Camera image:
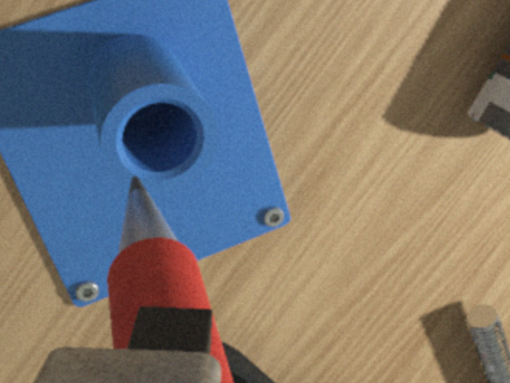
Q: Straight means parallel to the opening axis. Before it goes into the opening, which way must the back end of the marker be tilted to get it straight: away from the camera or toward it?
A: The back end must be tilted 2° toward the camera.
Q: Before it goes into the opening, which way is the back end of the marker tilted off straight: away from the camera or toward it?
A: The back end is tilted 2° away from the camera.
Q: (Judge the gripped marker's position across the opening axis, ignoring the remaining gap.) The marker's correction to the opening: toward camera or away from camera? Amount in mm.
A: Toward camera, 3.7 mm.
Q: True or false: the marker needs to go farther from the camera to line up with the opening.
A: False
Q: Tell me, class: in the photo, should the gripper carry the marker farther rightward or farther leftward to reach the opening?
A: It should carry it farther rightward.
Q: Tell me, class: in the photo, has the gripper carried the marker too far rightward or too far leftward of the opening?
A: It has carried it too far leftward.
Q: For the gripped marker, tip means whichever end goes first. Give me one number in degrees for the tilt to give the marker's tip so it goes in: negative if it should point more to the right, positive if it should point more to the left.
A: +3°
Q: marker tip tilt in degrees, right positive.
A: 3
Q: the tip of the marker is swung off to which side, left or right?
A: right
